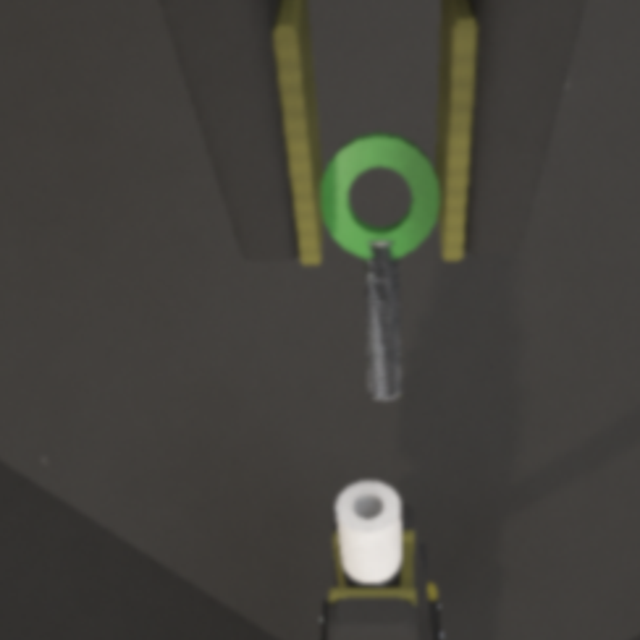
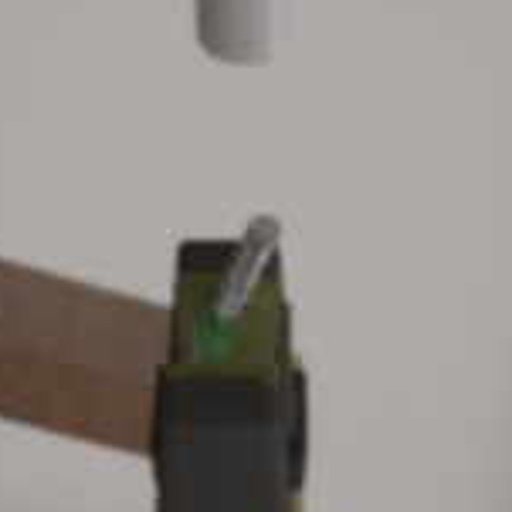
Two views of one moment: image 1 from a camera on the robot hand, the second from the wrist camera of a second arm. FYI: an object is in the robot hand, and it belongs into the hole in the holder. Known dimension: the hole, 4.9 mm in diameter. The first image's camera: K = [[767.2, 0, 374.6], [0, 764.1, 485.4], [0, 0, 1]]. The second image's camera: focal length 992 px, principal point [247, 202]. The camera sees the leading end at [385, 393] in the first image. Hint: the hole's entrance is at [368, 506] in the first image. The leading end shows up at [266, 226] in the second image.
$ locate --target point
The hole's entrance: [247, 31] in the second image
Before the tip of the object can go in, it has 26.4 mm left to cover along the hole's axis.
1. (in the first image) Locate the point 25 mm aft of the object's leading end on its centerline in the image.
[379, 182]
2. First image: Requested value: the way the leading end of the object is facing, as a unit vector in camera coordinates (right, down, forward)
[0.03, 0.82, 0.58]
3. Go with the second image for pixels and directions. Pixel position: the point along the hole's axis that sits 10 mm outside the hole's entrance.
[247, 105]
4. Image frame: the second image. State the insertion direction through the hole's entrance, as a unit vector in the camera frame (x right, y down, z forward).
[0.00, -0.64, -0.77]
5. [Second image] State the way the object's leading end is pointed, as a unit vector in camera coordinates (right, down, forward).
[0.29, -0.61, -0.74]
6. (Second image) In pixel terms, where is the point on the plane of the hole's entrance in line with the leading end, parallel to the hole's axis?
[270, 52]
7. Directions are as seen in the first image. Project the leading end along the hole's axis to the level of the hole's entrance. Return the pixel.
[388, 517]
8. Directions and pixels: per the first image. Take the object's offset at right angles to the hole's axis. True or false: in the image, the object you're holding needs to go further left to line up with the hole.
True
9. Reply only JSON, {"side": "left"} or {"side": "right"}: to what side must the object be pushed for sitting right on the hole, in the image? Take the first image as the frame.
{"side": "left"}
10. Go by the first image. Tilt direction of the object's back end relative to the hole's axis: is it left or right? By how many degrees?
right, 1°
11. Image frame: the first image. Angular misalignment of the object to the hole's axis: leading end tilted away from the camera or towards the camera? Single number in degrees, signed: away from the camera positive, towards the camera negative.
-17
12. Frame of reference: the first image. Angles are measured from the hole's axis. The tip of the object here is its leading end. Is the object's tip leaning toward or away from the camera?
It's leaning toward the camera.
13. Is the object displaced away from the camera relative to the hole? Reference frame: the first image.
No
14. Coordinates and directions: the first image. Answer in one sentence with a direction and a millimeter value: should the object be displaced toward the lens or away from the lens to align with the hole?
It should be displaced 2 mm away from the lens.
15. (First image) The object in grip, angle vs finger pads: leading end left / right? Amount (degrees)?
0°
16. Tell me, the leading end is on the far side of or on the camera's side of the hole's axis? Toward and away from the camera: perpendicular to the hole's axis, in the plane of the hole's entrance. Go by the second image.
camera's side
